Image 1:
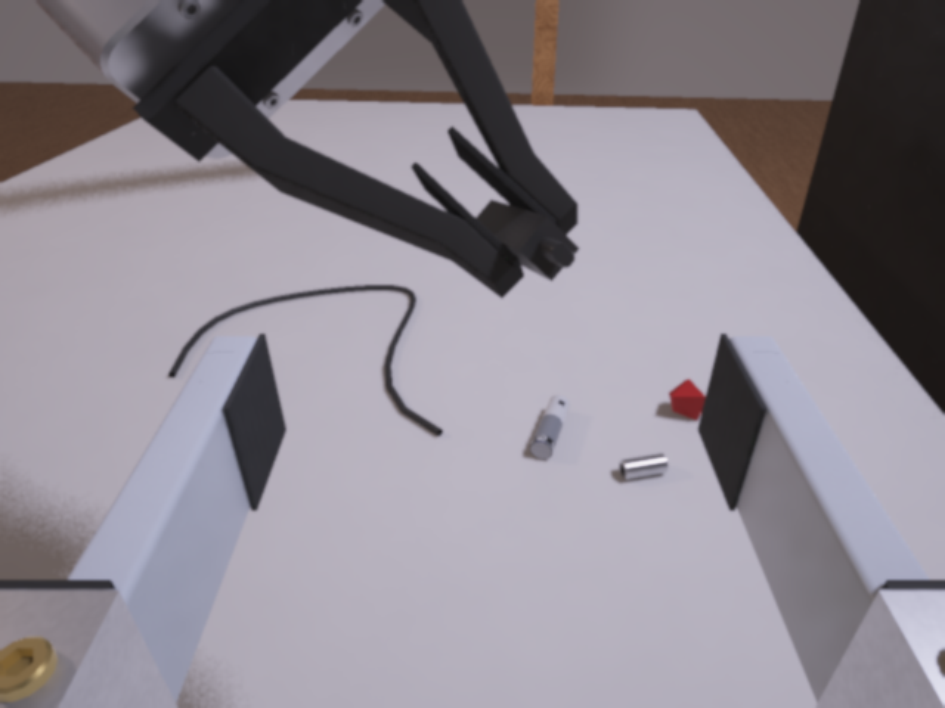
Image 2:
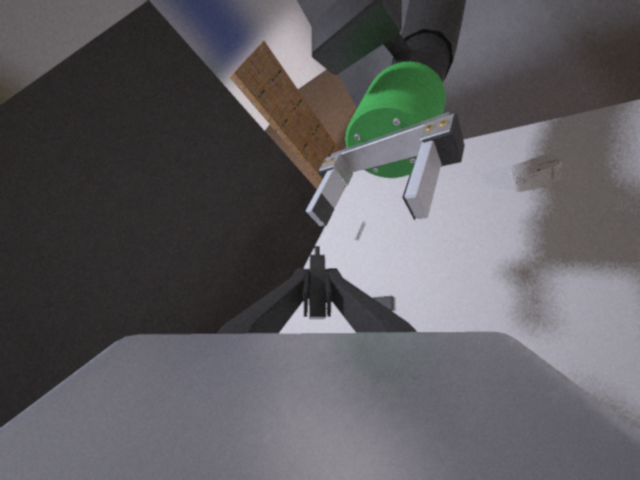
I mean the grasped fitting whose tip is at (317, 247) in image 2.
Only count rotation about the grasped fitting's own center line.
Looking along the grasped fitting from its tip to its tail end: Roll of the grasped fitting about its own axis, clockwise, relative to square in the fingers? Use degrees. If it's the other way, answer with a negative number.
-5.4

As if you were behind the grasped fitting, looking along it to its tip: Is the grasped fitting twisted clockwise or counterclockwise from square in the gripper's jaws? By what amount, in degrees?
clockwise, 5.4 deg

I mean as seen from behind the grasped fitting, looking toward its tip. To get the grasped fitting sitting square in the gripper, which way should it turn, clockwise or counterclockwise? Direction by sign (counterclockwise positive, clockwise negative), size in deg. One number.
5.4
